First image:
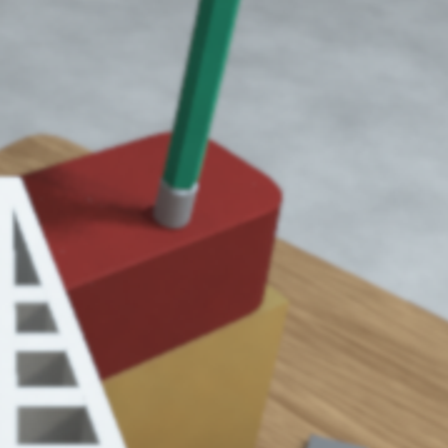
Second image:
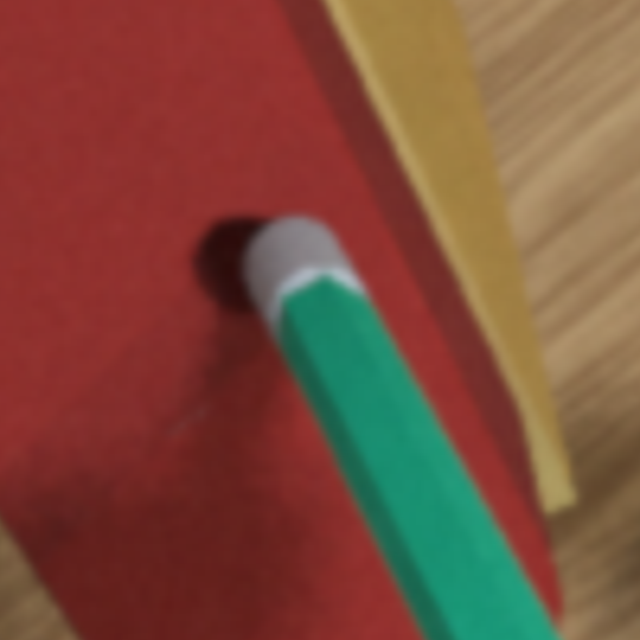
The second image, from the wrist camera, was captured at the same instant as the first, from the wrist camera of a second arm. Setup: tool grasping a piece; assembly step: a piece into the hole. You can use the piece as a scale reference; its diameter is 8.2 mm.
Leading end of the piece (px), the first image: [170, 218]
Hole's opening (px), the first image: [160, 212]
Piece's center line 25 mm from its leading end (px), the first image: [191, 130]
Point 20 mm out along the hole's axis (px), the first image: [168, 134]
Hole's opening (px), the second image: [244, 270]
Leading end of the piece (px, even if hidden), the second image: [291, 260]
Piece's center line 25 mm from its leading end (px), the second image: [362, 395]
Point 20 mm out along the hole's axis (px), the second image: [253, 388]
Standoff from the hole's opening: 0.7 mm
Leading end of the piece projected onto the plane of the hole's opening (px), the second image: [290, 256]
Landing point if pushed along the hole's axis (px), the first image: [170, 221]
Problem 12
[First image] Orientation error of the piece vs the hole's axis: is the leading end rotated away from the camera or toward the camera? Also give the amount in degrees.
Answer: 9° away
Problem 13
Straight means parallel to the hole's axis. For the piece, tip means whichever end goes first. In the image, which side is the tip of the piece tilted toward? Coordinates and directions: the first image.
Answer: Left
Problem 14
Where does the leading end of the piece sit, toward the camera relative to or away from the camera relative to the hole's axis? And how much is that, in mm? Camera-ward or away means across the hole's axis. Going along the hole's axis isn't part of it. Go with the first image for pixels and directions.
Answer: 3.3 mm toward
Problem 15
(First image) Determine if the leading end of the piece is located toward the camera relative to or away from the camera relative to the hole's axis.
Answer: Toward
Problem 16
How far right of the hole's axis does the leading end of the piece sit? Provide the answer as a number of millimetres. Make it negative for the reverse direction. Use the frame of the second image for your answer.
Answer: +3.9
